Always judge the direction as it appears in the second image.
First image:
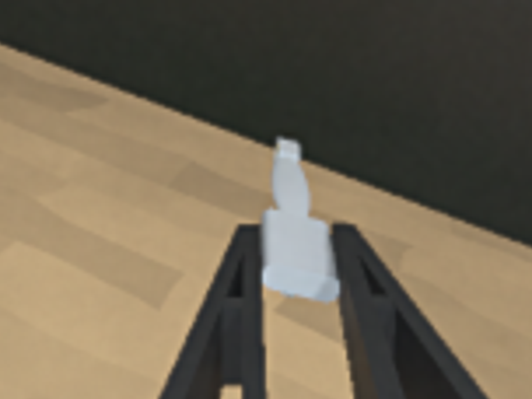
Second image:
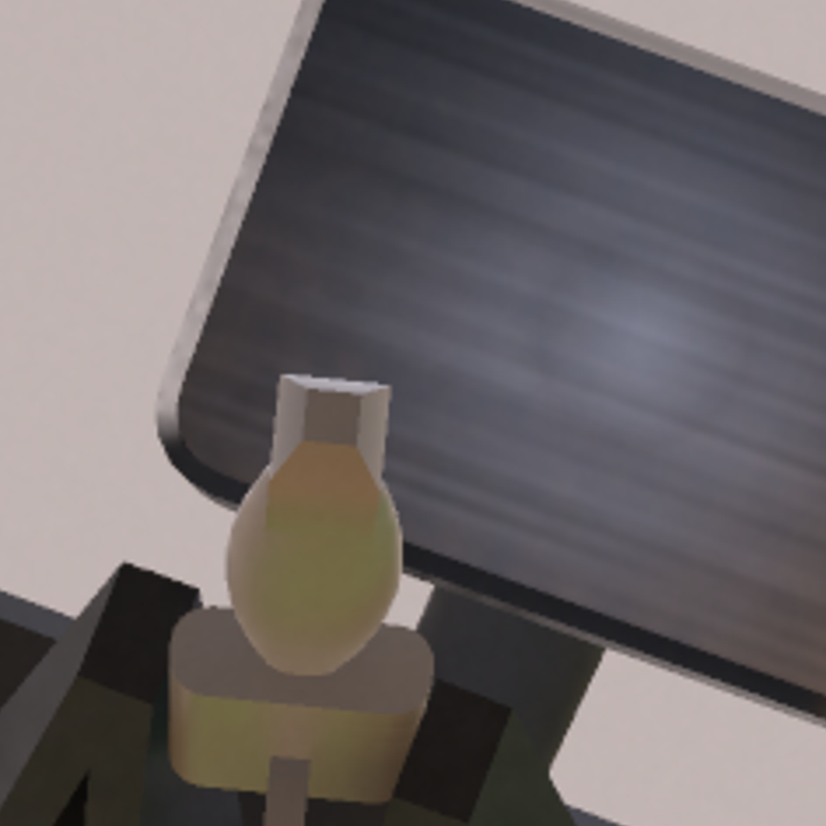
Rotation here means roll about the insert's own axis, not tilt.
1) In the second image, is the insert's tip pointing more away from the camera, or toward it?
Toward
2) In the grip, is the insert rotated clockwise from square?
No
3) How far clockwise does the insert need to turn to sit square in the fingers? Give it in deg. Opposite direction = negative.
+15
